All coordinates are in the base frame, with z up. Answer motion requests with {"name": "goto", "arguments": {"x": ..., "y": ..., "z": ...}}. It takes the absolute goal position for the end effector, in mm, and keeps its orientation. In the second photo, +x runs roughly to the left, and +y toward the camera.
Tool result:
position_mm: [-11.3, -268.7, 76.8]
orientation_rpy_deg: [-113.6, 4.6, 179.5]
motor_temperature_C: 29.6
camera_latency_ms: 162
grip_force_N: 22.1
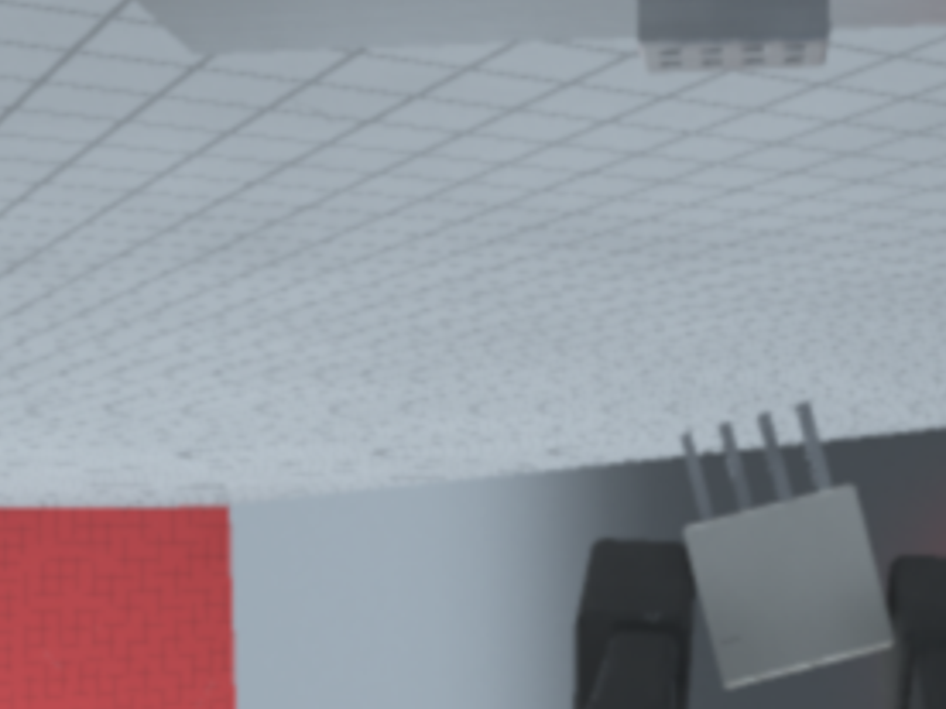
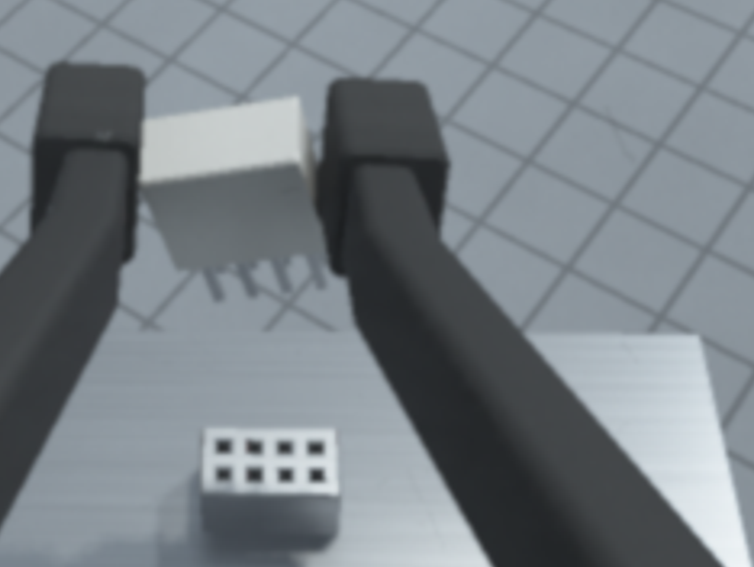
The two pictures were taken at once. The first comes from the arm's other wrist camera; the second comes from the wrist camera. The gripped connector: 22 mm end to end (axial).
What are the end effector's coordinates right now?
[-11.3, -268.7, 76.8]
